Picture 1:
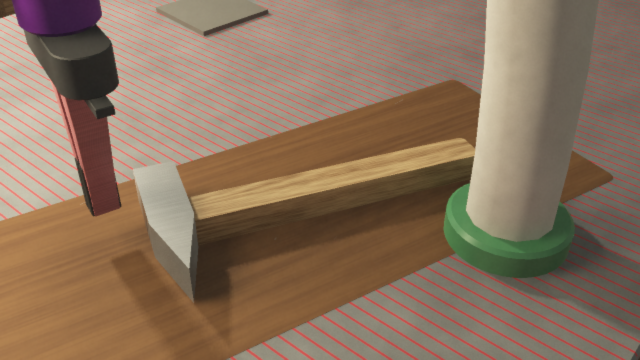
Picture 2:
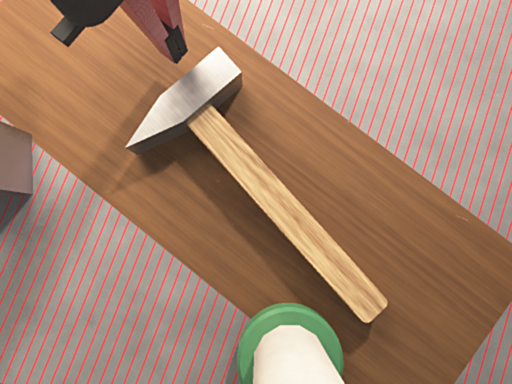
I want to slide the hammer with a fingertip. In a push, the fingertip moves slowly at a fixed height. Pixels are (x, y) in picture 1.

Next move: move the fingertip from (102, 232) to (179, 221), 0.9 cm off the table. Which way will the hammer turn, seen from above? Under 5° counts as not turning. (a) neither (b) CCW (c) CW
a
